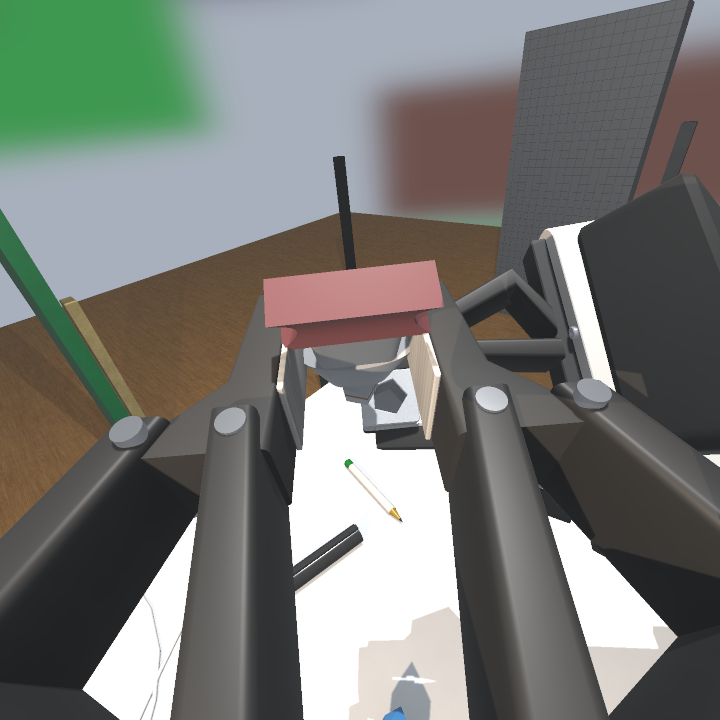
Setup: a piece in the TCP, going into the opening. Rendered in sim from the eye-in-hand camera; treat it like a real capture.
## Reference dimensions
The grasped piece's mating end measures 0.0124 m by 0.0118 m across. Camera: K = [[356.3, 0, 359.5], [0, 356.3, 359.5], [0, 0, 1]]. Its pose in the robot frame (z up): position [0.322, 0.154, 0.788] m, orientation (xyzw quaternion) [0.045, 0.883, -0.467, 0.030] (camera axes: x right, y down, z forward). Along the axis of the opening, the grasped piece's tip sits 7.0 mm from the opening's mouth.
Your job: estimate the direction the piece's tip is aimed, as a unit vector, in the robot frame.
[0.02, -0.63, -0.78]

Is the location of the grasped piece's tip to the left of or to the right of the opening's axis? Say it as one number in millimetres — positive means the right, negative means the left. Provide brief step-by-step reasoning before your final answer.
Tip at (359, 389), opening at (388, 396)
Gap along the axis ≈ 7.0 mm
Pushed straight in, it lands at (360, 393)
Its miss has a component of 28.7 px to the left
Scale that way ≈ 2.6 px/mm
Offset = 28.7 / 2.6 = 11.0 mm
=> -11.0

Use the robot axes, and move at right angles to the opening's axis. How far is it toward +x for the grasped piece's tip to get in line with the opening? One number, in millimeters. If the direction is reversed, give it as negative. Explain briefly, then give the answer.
Move to the right ≈ 11.0 mm, along [-0.99, 0.06, -0.08]
Move toward the bottom of the picture ≈ 1.2 mm, along [0.10, 0.77, -0.62]
x: 11.0 × -0.99 + 1.2 × 0.1 = -10.8 mm
=> -10.8

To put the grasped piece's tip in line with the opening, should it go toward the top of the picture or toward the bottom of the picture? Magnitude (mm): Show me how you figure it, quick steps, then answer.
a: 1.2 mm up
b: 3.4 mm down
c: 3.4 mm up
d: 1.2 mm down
Tip at (359, 389), opening at (388, 396)
Gap along the axis ≈ 7.0 mm
Pushed straight in, it lands at (360, 393)
Its miss has a component of 3.0 px toward the top of the picture
Scale that way ≈ 2.56 px/mm
Offset = 3.0 / 2.56 = 1.2 mm
=> d

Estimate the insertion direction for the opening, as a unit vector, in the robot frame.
[0.02, -0.63, -0.78]

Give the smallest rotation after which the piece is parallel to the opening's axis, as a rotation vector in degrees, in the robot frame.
[0, 0, 0]

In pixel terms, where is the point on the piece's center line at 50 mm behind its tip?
(356, 345)

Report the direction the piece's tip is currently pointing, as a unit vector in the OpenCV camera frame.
[0.02, 0.29, 0.96]

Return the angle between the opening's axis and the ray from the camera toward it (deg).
11°

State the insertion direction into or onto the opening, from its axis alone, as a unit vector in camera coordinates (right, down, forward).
[0.02, 0.29, 0.96]

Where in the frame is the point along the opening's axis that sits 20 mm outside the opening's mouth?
(392, 385)

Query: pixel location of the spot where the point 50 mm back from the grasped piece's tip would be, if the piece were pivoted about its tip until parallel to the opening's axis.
(356, 345)

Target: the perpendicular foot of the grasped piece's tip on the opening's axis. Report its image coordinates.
(390, 392)
